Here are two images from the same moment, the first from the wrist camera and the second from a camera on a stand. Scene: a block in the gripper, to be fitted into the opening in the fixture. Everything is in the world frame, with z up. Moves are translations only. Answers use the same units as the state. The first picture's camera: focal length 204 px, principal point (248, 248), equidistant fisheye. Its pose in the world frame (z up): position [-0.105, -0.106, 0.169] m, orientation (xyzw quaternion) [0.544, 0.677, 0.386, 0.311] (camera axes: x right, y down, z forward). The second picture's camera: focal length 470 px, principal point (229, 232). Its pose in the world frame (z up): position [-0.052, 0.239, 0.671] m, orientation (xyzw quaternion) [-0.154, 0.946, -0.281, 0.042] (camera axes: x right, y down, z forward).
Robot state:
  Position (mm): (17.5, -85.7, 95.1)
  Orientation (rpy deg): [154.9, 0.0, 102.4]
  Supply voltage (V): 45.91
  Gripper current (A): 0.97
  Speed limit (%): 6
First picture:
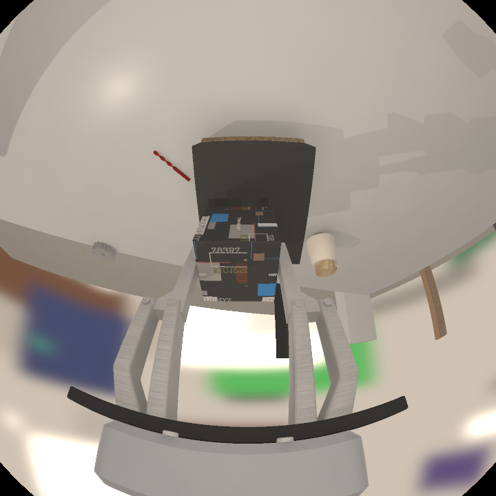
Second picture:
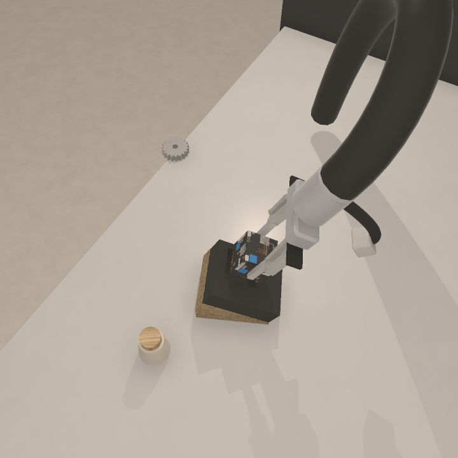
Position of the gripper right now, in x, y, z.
(17.5, -85.7, 95.1)
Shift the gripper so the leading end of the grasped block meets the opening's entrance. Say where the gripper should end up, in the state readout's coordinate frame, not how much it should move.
(23.3, -84.4, 82.3)
